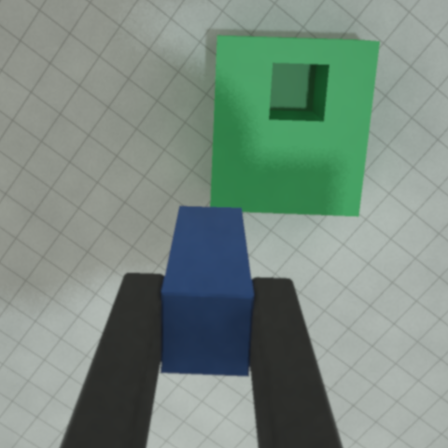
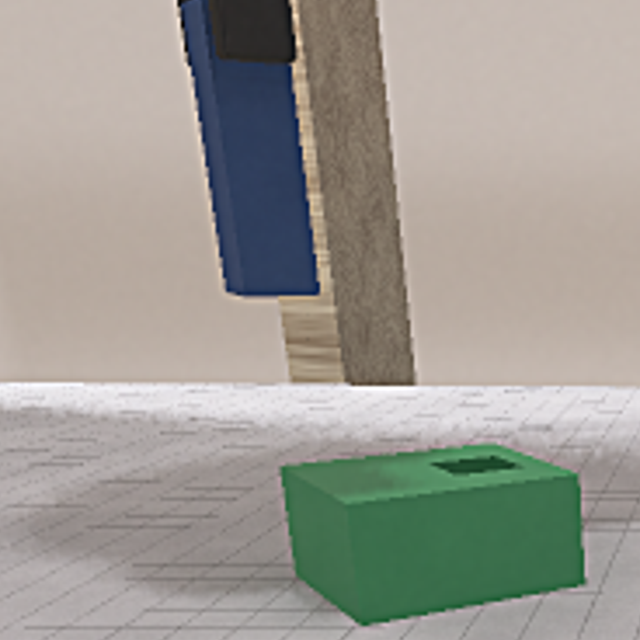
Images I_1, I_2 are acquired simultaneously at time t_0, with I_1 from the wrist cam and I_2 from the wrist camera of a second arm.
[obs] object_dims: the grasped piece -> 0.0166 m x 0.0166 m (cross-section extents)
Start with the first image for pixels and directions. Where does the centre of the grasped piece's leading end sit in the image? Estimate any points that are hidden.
[209, 235]

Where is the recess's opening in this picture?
[298, 92]

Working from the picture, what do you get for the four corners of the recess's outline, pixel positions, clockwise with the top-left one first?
[272, 62], [329, 64], [324, 121], [268, 119]

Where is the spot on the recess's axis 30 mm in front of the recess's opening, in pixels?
[312, 103]

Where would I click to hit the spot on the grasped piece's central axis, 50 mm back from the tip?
[206, 314]

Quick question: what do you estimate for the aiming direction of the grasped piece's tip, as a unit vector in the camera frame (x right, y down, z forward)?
[0.04, -0.32, 0.95]

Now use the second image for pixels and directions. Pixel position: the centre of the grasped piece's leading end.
[273, 294]

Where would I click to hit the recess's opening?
[476, 465]

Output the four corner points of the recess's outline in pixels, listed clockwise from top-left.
[428, 463], [494, 455], [524, 467], [456, 475]

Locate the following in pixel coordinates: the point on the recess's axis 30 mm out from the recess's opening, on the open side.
[465, 337]

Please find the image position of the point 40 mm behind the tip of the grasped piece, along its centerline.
[245, 102]

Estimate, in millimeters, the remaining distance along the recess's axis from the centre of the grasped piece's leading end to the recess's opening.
39.4 mm

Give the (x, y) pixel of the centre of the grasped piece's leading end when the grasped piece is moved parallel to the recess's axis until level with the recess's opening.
[297, 463]

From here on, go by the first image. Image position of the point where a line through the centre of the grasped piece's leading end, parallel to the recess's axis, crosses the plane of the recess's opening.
[210, 199]

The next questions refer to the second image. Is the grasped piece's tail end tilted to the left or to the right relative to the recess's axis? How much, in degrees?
0°

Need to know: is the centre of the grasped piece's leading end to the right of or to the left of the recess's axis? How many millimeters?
left, 41.4 mm

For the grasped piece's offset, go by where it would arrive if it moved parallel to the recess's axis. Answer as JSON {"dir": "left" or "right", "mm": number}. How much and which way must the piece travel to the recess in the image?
{"dir": "right", "mm": 41.4}

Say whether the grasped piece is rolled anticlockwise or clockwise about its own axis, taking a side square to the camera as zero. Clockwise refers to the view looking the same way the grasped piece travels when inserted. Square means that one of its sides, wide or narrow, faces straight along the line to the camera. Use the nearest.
anticlockwise
